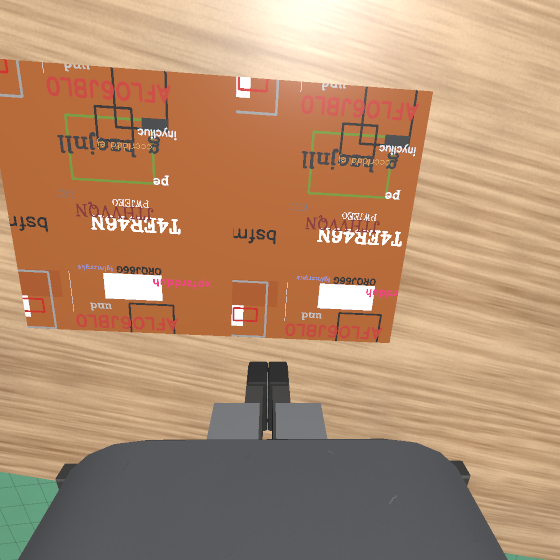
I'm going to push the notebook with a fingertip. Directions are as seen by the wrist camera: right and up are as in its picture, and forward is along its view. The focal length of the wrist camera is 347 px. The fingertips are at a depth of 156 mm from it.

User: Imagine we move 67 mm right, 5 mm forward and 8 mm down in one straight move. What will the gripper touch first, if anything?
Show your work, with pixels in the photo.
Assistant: Path of the gripper's tip: (267, 384) to (414, 399)
Height above the table: 8 mm to 8 mm
Nothing is in the way.
Answer: Nothing

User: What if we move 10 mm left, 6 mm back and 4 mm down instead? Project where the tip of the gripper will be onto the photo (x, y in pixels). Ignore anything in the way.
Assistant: (245, 398)
